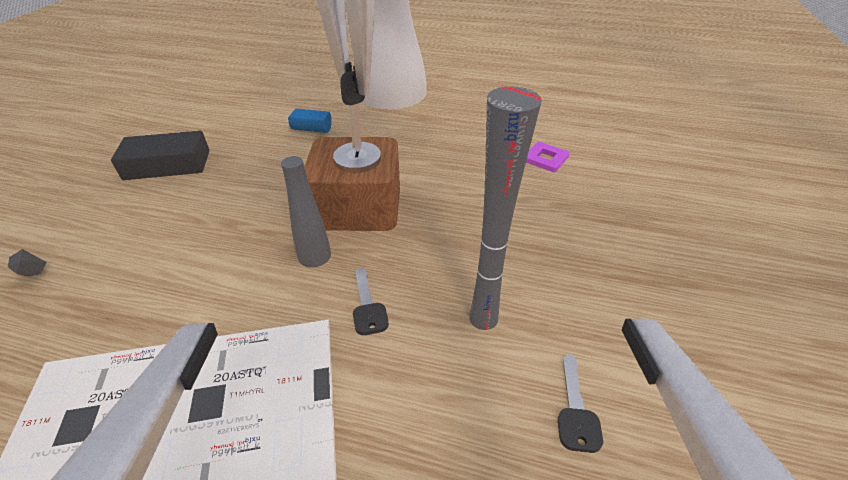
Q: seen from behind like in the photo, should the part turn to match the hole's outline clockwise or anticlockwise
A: anticlockwise
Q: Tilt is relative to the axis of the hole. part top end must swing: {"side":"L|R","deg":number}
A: {"side":"L","deg":3}
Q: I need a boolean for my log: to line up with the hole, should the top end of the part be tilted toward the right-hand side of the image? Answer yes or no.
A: no
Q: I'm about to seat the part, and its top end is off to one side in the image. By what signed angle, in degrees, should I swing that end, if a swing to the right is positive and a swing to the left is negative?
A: -3°
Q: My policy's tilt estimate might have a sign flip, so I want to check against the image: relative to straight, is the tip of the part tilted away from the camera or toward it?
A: The tip is tilted toward the camera.
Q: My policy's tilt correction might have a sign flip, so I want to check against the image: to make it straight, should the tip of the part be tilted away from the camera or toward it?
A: The tip should be tilted away from the camera.
